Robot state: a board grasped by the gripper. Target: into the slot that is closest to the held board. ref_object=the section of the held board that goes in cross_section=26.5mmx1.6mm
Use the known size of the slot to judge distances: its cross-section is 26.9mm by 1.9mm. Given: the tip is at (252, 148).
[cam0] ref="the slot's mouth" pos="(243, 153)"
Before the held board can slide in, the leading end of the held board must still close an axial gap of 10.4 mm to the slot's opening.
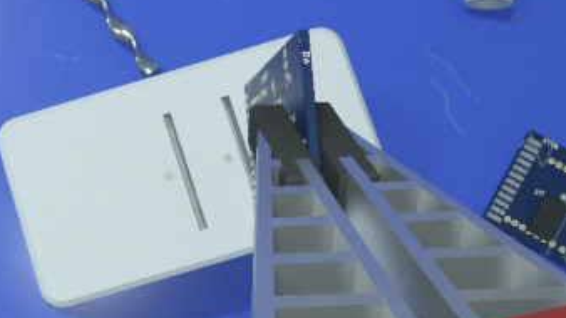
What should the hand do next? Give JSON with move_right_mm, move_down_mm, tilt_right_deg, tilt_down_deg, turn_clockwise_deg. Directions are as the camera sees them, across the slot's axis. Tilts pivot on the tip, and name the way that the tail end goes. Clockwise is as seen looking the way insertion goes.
{"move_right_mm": 0.0, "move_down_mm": 0.0, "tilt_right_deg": 1, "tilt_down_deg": 0, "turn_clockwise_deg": -14}
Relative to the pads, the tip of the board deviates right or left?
Right
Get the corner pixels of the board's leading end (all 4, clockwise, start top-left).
(244, 86), (251, 86), (261, 211), (253, 211)
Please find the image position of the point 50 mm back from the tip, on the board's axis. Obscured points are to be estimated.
(307, 116)
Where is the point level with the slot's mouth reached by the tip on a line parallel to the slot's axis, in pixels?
(243, 153)
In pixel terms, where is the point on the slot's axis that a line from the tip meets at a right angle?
(252, 148)
